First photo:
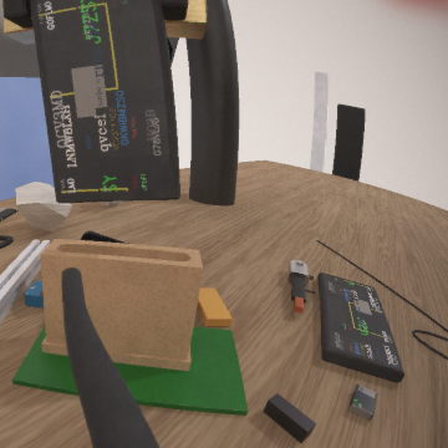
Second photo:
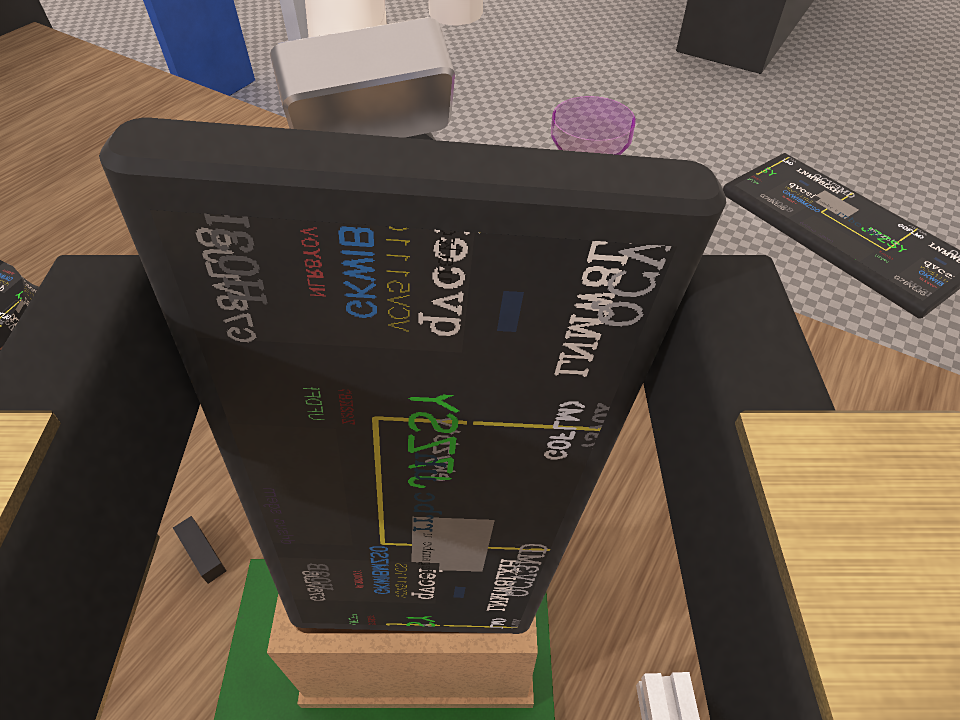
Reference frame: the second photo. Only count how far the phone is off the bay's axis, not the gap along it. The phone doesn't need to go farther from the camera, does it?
Yes, it does.
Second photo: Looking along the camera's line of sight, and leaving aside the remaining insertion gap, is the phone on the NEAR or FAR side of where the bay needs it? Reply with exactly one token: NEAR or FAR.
NEAR
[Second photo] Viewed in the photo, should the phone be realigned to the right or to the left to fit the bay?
Left
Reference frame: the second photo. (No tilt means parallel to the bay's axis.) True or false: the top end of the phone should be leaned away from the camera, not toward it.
True
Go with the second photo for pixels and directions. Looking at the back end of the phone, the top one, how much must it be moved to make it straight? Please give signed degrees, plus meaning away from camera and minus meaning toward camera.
+1.9°
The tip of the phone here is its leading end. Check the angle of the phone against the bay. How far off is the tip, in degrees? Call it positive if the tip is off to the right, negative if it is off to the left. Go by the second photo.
-4.7°
